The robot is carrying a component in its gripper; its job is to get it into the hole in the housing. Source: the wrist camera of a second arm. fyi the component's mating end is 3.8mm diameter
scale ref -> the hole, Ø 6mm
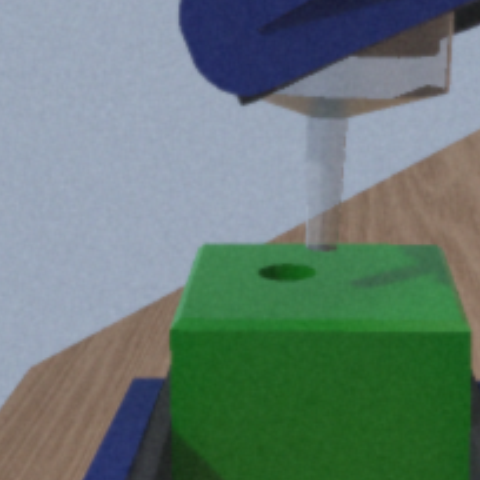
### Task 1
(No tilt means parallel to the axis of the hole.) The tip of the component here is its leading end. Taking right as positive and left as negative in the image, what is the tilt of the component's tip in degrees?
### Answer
-2°
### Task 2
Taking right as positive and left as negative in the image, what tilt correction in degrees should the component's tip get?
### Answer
2°
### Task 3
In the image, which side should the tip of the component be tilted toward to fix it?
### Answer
Right
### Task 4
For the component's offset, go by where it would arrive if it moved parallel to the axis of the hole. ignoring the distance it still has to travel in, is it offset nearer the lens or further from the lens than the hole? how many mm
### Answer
nearer the lens, 6.9 mm
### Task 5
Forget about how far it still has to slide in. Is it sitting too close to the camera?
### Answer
Yes
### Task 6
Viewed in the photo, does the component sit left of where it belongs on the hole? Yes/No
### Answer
No
